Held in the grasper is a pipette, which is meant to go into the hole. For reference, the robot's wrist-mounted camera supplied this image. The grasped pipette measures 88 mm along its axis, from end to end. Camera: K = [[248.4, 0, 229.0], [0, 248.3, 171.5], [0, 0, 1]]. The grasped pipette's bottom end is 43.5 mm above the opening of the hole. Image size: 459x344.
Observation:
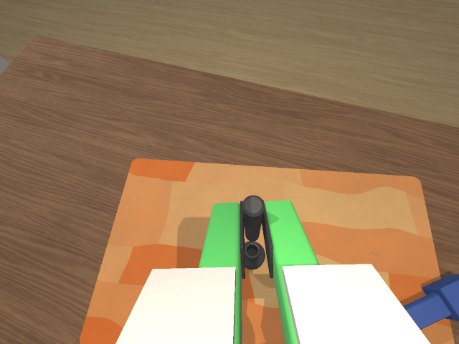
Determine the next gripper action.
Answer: It's lined up and straight, so slide it straight in.
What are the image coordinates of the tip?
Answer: (251, 241)
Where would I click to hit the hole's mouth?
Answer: (252, 250)
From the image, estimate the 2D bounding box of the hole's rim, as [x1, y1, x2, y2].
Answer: [246, 244, 257, 256]
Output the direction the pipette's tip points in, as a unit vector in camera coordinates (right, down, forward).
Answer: [0.08, 0.40, 0.91]
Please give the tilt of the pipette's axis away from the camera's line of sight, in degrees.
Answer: 8
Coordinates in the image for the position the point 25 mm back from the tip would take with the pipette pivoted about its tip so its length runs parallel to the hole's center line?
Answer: (252, 235)
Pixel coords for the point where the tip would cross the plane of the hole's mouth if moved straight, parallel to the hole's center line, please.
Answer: (251, 249)
